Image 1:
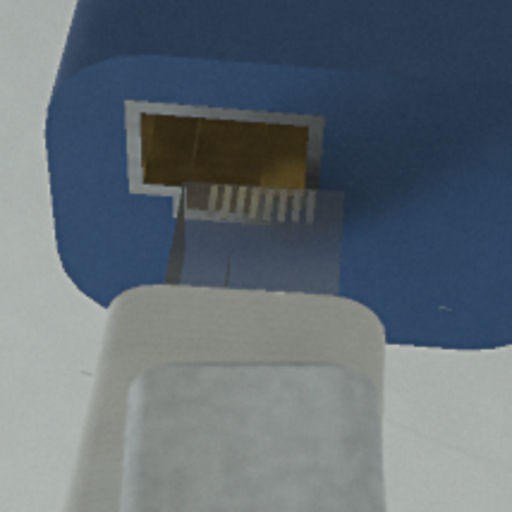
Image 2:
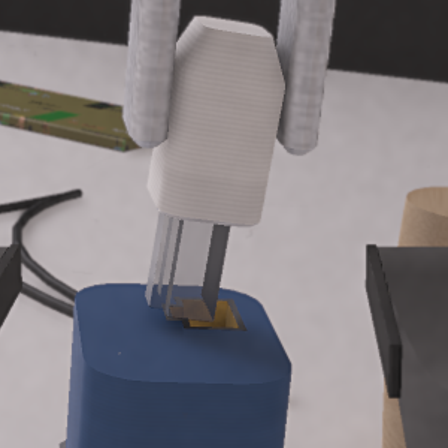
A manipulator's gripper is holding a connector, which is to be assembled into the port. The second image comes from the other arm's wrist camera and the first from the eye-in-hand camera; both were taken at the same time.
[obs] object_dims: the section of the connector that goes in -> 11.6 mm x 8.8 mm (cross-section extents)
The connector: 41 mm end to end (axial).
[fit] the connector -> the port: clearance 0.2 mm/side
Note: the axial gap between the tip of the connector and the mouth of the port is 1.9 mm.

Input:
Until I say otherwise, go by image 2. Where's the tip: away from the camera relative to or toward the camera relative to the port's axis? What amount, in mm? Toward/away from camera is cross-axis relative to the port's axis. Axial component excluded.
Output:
toward, 3.8 mm
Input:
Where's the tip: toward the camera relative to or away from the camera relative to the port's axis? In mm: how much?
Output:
toward, 3.8 mm
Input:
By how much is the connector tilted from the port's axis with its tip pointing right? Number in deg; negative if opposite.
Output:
-5
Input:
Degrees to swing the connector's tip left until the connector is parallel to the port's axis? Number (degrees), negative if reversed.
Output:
-5
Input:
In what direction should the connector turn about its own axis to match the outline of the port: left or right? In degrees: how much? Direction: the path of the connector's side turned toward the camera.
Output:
left, 2°
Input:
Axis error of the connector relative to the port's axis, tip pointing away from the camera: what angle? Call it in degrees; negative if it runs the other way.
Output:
-1
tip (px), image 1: (263, 219)
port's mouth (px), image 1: (223, 155)
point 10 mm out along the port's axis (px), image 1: (208, 255)
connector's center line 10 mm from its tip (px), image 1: (251, 313)
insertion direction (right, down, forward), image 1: [0.09, -0.74, 0.67]
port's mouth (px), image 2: (209, 313)
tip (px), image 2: (184, 307)
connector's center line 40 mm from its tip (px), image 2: (232, 32)
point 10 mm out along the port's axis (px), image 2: (215, 248)
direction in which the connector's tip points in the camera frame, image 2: [-0.18, 0.95, 0.26]
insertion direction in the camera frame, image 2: [-0.09, 0.96, 0.28]
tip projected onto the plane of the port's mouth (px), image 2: (183, 319)
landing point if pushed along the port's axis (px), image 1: (265, 200)
